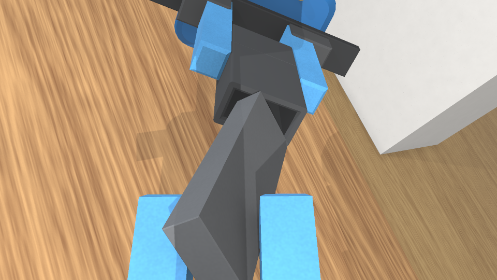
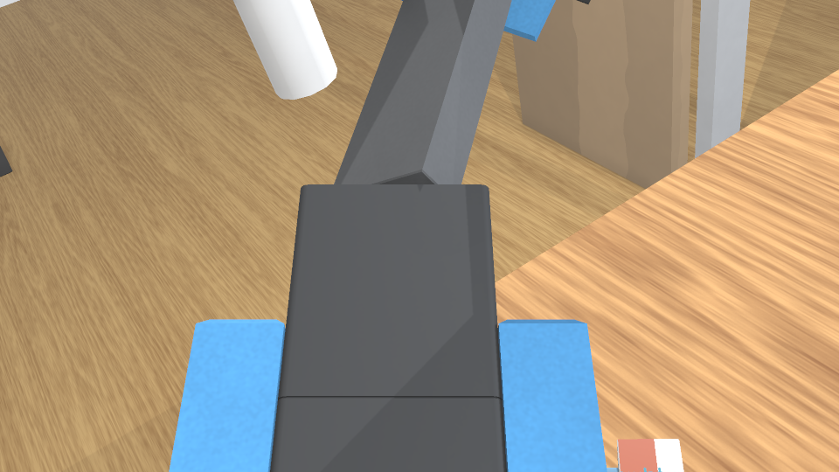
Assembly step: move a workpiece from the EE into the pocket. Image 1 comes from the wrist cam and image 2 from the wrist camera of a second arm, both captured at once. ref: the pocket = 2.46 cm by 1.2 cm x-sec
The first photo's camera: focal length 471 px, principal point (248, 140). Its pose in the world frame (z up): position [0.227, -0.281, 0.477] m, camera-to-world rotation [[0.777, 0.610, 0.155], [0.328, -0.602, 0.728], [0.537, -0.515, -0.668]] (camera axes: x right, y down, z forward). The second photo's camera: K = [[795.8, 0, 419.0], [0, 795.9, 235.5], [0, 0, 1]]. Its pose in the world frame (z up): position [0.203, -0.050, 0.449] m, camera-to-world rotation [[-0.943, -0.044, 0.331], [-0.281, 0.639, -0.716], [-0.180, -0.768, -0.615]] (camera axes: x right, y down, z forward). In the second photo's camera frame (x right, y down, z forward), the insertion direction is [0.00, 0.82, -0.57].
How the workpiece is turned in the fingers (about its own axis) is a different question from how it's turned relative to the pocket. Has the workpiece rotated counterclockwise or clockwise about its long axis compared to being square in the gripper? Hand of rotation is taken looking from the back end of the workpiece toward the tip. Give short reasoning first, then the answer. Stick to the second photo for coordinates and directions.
Across its tip, its midline runs from (372, 184) to (407, 215)
Square in the fingers, that would run from (365, 189) to (414, 211)
So it's rolled about 28° counterclockwise
Answer: Counterclockwise
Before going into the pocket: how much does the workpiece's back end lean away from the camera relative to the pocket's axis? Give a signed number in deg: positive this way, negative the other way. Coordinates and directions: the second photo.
-4
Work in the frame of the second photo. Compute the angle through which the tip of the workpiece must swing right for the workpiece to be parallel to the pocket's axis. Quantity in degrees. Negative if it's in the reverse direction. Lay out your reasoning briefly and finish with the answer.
Tip at (390, 200)
30 mm back along its center line: (431, 76)
If it were straight, that would be at (393, 78)
The difference has a component of 37.2 px right
At about 5.14 px/mm, that's 37.2 / 5.14 = 7.2 mm
Its back end leans asin(7.2 / 30) = 14° that way, so its tip points left
Answer: 14
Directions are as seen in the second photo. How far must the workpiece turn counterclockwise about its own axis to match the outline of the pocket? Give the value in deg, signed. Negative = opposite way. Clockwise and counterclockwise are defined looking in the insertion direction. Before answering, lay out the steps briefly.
Across its tip, its midline runs from (372, 184) to (407, 215)
Matched to the pocket, that would run from (389, 184) to (391, 215)
So it's rolled about 39° clockwise
Answer: 39
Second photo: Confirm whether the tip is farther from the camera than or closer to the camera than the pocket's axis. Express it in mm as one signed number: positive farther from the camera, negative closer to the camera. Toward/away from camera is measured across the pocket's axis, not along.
0.2
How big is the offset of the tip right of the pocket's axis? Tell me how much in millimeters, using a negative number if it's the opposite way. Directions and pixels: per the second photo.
-1.0
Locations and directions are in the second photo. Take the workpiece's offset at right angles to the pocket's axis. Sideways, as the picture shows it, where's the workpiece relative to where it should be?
Too far left
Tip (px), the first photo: (263, 122)
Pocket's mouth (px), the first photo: (260, 115)
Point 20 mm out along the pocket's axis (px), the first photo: (262, 146)
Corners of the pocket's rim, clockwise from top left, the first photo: (235, 90), (297, 113), (283, 138), (223, 117)
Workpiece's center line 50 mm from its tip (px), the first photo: (233, 195)
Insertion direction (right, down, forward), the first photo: [-0.02, -0.55, 0.83]
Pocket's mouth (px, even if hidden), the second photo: (395, 217)
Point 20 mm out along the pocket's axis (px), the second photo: (397, 130)
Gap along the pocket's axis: 3.9 mm
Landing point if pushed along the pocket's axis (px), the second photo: (390, 218)
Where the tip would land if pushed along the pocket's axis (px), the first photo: (262, 116)
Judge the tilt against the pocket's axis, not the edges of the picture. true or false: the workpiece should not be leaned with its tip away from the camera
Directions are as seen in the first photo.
true
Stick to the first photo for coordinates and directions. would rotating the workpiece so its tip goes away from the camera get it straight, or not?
no
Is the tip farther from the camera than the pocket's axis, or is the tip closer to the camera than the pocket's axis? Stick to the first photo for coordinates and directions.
Farther
